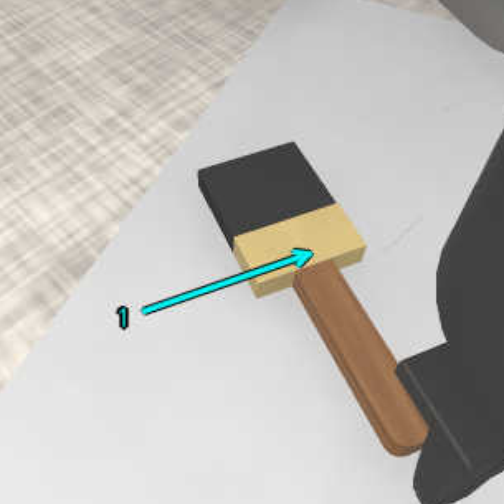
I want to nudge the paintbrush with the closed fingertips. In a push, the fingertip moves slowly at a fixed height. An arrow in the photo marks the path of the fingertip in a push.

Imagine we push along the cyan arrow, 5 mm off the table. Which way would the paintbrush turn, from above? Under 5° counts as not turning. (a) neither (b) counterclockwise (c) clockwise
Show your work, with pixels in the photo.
The push goes from (144, 310) to (309, 254).
In the photo, it goes mostly right.
The center of mass is at (302, 255).
The push's line passes through the center of mass.
Pushing right, through the center of mass, slides it with almost no turn.
Answer: a
